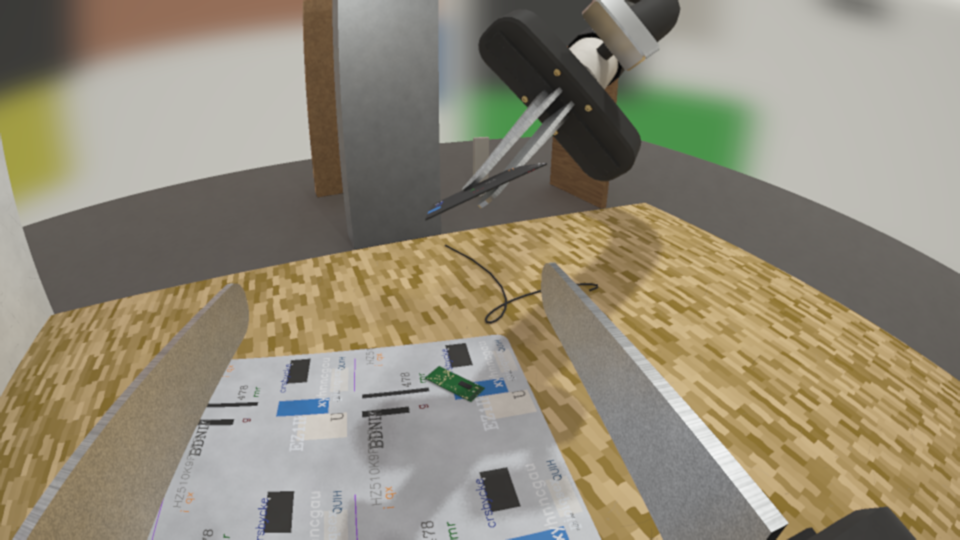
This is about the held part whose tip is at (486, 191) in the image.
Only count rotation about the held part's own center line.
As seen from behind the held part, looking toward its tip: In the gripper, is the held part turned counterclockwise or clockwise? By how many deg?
19 degrees counterclockwise
